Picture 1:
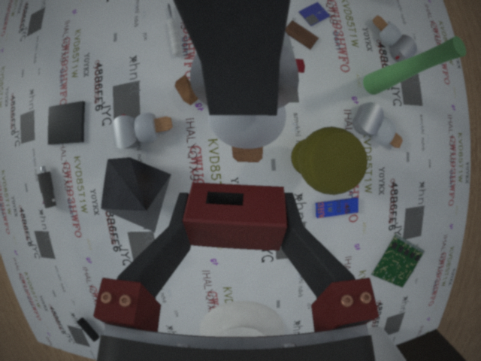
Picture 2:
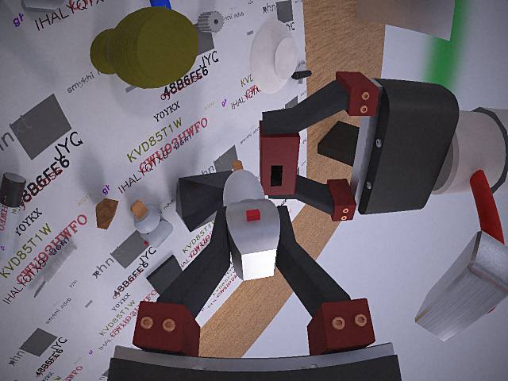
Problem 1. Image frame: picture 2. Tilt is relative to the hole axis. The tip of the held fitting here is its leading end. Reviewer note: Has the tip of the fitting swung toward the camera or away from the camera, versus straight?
The tip has swung 3° toward the camera.
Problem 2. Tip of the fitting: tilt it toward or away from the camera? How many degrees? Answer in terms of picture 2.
Away, 3°
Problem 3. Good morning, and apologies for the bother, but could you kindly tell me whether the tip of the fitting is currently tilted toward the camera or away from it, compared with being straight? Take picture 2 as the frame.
Toward
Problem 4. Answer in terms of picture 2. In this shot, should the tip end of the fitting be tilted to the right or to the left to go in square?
It should be tilted to the right.
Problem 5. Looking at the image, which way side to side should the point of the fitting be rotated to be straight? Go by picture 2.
Right
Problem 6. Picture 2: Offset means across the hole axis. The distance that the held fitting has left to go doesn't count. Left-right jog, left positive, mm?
-24 mm
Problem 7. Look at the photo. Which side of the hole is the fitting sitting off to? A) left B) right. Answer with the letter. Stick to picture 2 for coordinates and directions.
A
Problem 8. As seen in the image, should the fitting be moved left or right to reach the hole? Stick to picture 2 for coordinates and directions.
Right
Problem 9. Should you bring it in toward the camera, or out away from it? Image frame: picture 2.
Out away from it
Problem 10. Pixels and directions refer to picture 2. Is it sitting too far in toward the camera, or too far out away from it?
Too far in toward the camera
